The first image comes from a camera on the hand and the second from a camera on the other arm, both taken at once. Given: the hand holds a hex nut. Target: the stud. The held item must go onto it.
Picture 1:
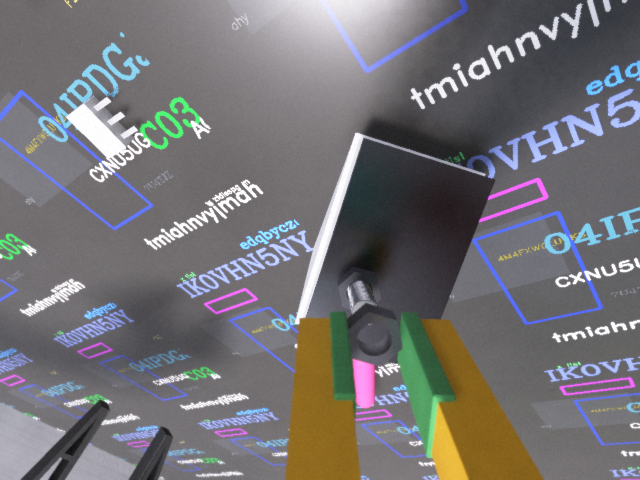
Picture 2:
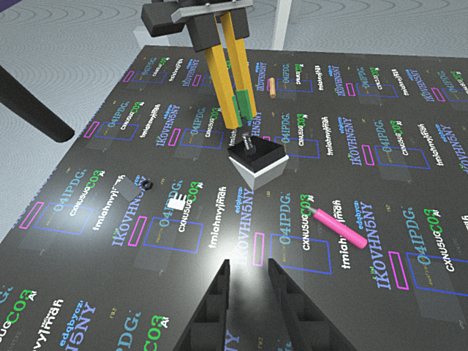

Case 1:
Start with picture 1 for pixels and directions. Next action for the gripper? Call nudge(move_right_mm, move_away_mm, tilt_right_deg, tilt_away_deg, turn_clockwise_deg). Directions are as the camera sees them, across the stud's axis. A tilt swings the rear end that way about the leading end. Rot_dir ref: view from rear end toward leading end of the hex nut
nudge(-0.3, -0.1, 0, 0, 0)
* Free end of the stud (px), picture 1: (365, 313)
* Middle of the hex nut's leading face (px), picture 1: (371, 328)
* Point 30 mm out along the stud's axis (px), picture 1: (377, 351)
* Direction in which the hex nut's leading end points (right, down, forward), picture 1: [0.01, -0.21, 0.98]
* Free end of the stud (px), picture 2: (245, 133)
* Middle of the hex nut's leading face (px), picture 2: (242, 124)
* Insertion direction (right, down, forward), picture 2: [0.32, 0.82, 0.48]
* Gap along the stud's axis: 13.8 mm
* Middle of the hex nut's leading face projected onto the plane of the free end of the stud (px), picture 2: (245, 133)
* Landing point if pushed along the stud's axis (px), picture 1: (366, 313)
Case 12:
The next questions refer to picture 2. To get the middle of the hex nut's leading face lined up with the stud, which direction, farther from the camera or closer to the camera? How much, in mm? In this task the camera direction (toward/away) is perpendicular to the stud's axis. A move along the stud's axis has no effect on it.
Closer, 0.2 mm
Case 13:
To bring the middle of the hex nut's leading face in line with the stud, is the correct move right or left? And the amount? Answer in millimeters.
Left, 0.2 mm
